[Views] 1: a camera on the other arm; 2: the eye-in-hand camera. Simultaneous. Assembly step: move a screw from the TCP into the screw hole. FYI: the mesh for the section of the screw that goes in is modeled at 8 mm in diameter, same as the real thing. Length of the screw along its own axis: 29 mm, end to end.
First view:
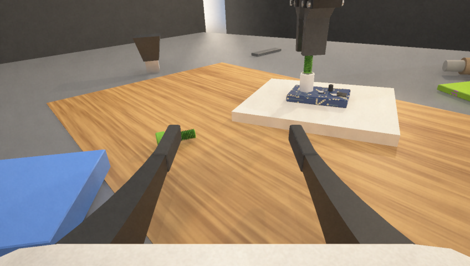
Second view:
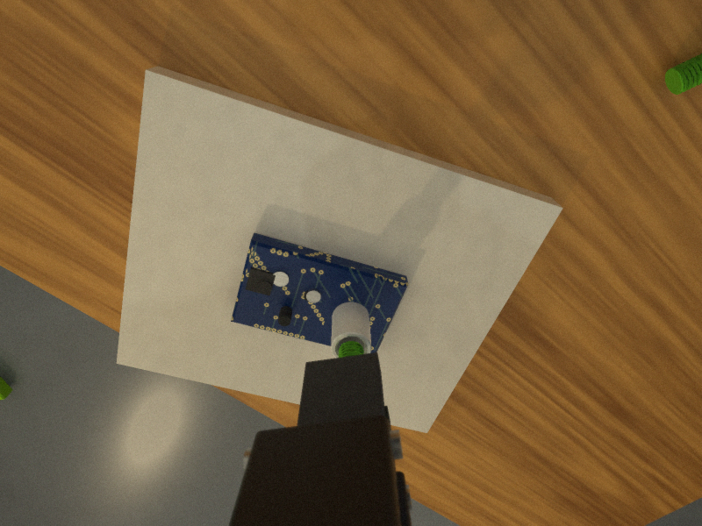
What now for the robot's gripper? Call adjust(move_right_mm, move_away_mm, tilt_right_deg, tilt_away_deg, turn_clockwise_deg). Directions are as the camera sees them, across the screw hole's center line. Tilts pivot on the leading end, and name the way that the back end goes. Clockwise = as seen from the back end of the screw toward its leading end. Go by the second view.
adjust(0.0, 0.0, 0, 0, 0)
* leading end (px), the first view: (307, 72)
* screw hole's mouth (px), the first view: (307, 73)
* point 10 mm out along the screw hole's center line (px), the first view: (308, 62)
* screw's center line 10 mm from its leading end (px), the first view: (308, 61)
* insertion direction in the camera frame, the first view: [0.05, 0.89, 0.45]
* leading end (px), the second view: (351, 350)
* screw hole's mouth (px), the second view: (351, 348)
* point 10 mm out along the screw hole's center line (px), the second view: (351, 371)
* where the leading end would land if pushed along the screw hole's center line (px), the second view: (351, 348)
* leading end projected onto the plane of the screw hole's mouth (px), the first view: (307, 73)
